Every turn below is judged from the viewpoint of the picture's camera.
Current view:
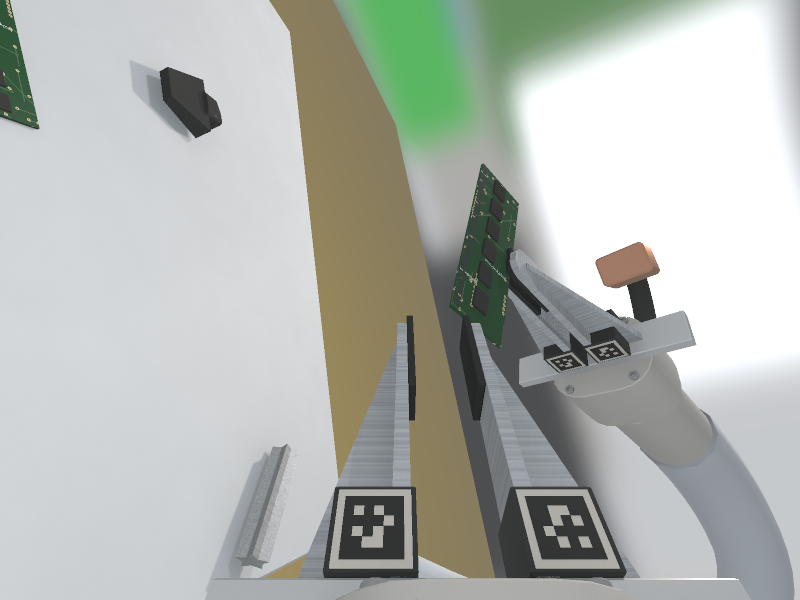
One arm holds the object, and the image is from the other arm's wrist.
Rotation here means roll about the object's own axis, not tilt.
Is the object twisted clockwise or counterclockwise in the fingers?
clockwise
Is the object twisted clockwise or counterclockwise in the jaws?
clockwise
